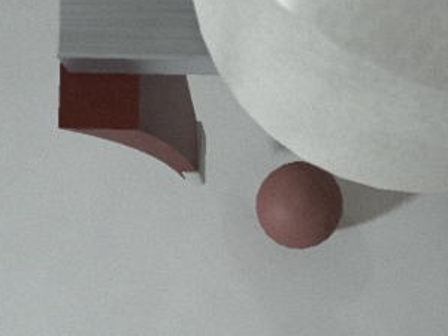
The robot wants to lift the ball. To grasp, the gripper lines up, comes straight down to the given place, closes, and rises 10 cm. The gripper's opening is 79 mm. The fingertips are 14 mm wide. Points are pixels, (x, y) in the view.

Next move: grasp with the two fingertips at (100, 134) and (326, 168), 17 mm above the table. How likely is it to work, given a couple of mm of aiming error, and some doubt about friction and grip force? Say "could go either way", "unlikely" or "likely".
unlikely
